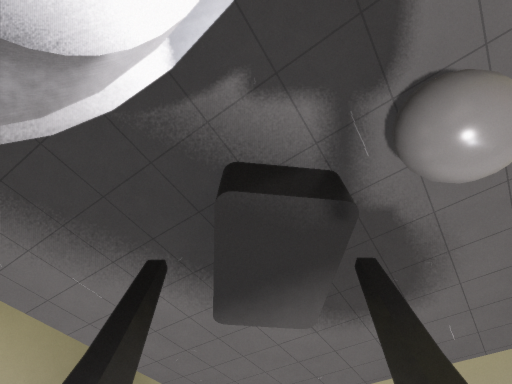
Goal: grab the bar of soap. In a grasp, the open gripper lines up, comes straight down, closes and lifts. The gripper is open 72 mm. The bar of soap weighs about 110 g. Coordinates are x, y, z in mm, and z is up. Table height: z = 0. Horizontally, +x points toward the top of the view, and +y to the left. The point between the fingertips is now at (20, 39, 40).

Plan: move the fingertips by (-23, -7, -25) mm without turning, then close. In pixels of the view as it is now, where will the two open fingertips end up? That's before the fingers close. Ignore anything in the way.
(203, 258) and (344, 256)

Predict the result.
It's held firmly, and lifts cleanly.

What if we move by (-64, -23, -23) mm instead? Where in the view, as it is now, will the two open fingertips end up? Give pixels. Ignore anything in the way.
(237, 308) and (359, 307)

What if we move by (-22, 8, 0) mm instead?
(156, 299) and (325, 297)
